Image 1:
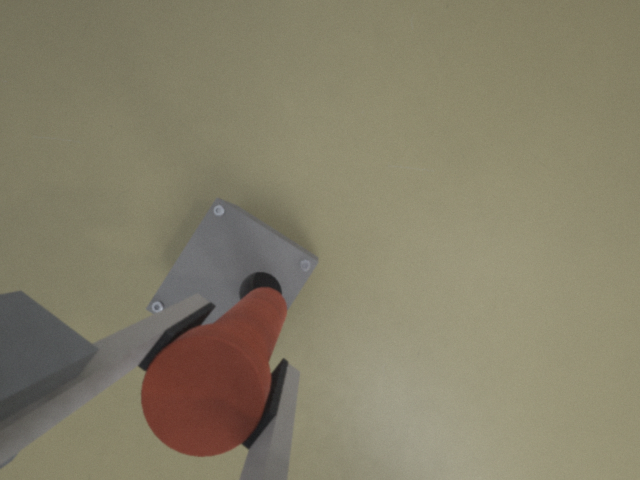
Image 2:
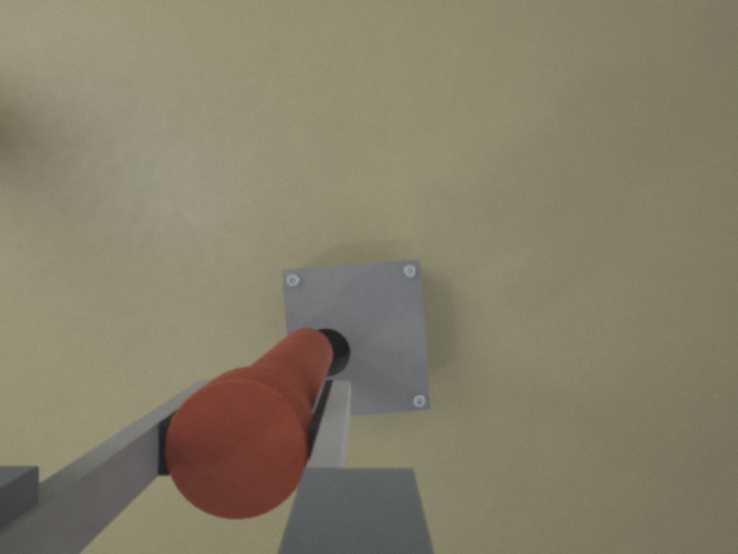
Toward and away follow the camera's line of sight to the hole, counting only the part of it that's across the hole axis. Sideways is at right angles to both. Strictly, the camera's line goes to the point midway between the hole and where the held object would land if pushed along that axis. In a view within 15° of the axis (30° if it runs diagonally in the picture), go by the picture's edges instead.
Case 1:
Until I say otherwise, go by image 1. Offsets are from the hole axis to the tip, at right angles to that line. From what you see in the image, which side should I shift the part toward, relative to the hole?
The left
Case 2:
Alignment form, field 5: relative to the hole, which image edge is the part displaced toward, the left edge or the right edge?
Right edge
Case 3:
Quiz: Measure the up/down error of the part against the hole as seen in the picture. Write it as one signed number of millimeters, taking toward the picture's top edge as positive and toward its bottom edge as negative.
-6.4 mm
